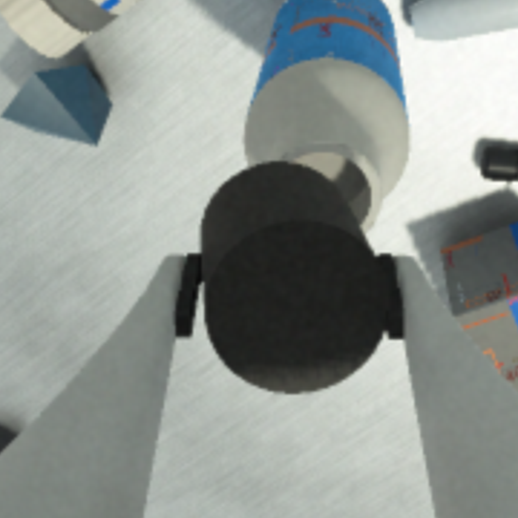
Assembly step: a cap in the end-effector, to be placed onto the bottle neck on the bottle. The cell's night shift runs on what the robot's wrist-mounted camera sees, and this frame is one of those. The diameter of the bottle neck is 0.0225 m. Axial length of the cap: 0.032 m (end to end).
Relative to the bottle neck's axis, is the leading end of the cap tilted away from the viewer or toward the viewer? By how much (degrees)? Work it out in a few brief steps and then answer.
If it were straight, the cap would be seen about 26° from end-on
It's seen about 20° from end-on
Its rear end leans 26 - 20 = 6° toward the viewer, so its leading end points away from the viewer
So: Away, 6°

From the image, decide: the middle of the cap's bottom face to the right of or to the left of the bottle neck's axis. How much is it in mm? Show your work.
Leading end at (277, 235), bottle neck at (322, 197)
Gap along the axis ≈ 18.8 mm
Pushed straight on, it lands at (284, 192)
Its miss has a component of 39.0 px to the left
Scale that way ≈ 5.29 px/mm
Offset = 39.0 / 5.29 = 7.4 mm
So: Left, 7.4 mm
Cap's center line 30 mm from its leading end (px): (296, 304)
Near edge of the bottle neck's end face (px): (329, 144)
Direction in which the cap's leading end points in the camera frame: [-0.09, -0.26, 0.96]
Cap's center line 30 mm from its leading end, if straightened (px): (263, 324)
